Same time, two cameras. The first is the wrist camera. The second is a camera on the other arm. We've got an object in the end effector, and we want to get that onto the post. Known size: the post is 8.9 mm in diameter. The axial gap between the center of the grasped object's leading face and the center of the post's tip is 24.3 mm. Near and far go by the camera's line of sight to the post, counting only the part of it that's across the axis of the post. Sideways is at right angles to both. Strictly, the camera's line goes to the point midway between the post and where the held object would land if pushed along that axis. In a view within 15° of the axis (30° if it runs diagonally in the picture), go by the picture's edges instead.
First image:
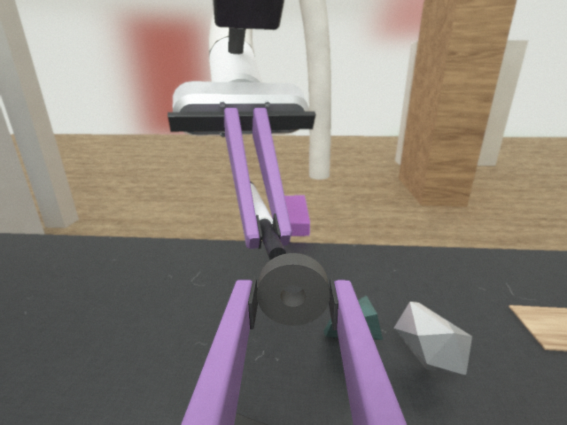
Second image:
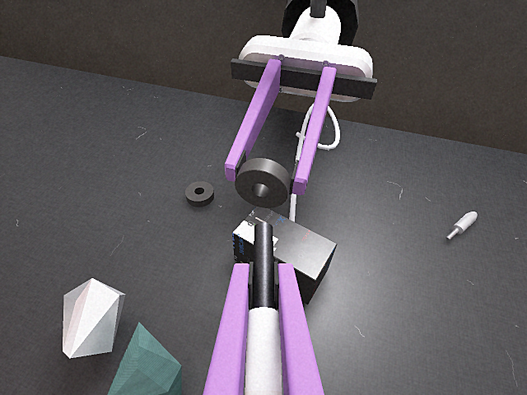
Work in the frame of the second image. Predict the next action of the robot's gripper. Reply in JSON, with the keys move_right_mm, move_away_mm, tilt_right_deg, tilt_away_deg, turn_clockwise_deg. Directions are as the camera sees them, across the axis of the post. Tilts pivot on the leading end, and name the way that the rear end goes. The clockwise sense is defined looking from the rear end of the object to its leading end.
{"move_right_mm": 1.5, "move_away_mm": -0.7, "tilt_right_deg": -15, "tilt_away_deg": -1, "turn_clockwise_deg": 0}
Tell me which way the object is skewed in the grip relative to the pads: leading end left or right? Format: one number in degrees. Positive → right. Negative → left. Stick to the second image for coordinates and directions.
0.0
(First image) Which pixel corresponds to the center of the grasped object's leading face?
(293, 283)
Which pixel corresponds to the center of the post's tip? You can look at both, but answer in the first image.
(277, 255)
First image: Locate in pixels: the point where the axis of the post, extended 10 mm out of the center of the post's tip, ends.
(282, 265)
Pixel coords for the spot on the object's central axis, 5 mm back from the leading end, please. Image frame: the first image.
(293, 290)
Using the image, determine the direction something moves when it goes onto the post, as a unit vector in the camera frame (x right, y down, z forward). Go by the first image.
[-0.23, -0.34, 0.91]
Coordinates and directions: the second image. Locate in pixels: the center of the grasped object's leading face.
(260, 190)
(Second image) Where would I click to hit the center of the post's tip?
(263, 227)
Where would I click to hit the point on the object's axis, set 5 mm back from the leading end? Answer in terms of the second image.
(263, 183)
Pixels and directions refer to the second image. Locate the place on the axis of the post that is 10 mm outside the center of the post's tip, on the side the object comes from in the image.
(263, 211)
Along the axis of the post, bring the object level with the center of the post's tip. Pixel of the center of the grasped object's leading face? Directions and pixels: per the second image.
(260, 228)
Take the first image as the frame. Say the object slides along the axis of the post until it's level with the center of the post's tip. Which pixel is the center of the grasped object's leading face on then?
(280, 256)
